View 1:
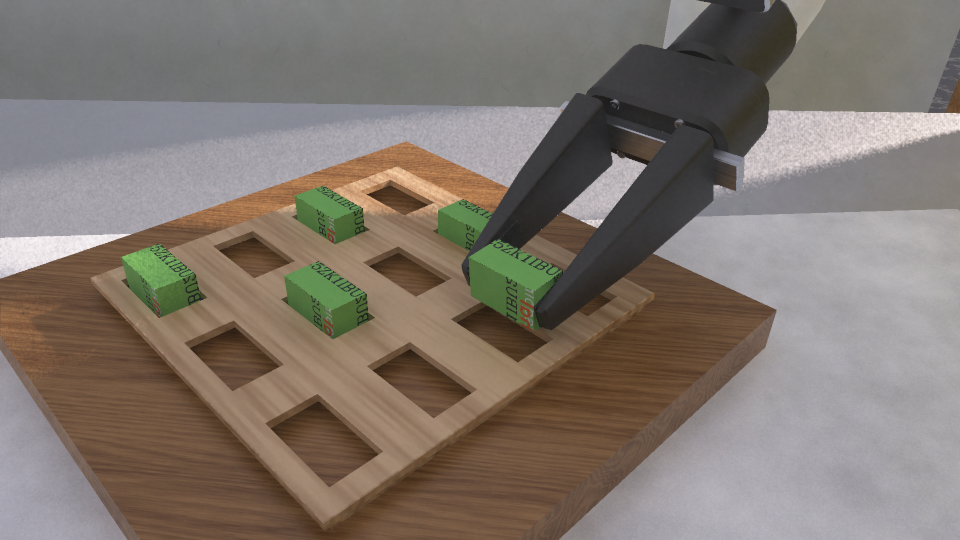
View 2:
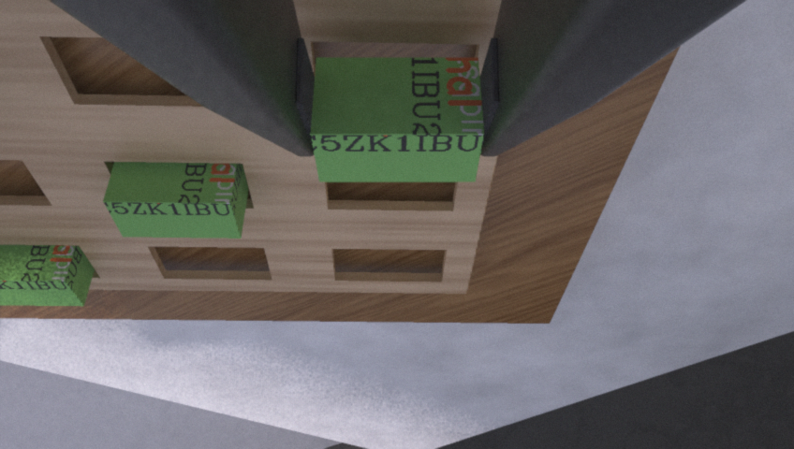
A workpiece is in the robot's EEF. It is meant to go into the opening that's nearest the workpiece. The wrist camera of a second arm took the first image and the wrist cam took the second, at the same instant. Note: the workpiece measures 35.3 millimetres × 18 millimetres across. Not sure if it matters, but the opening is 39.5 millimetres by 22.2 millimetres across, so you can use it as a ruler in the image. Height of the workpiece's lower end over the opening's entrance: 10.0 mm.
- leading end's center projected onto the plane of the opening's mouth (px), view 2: (397, 54)
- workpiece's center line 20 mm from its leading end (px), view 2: (397, 156)
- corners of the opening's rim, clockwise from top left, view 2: (310, 41), (479, 44), (469, 110), (317, 108)
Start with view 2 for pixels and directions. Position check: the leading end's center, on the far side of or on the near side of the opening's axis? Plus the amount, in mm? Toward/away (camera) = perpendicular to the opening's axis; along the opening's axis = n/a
near side, 7.5 mm
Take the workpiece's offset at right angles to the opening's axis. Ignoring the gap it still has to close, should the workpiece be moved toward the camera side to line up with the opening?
No
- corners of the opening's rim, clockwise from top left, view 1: (450, 319), (486, 298), (553, 338), (517, 362)
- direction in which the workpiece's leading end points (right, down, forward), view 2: [0.00, -0.87, 0.49]
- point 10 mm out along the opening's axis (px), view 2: (394, 107)
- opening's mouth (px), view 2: (394, 78)
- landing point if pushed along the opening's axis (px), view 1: (514, 322)
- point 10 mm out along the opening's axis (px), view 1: (502, 309)
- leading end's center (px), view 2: (397, 84)
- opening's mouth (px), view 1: (501, 328)
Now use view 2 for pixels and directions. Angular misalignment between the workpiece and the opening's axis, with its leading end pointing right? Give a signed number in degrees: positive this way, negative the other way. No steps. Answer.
0
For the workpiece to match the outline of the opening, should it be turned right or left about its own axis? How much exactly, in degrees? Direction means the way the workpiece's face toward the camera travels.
right, 1 deg
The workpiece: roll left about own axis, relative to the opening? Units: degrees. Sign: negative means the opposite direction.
1
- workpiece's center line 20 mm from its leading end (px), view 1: (515, 265)
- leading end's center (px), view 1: (515, 303)
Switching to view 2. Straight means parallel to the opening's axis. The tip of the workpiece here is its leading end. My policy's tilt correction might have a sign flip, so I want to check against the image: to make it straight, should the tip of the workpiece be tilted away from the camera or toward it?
The tip should be tilted away from the camera.
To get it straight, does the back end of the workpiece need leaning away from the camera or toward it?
Toward the camera
